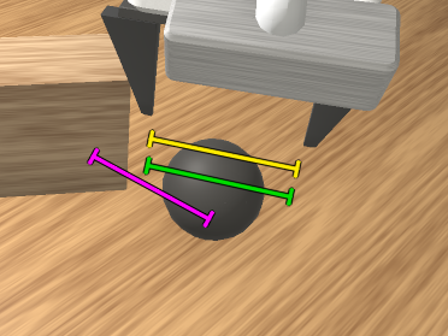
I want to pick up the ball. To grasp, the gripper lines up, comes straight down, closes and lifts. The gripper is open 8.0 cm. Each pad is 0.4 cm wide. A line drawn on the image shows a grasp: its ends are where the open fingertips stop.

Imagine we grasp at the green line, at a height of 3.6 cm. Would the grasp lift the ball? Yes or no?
Yes
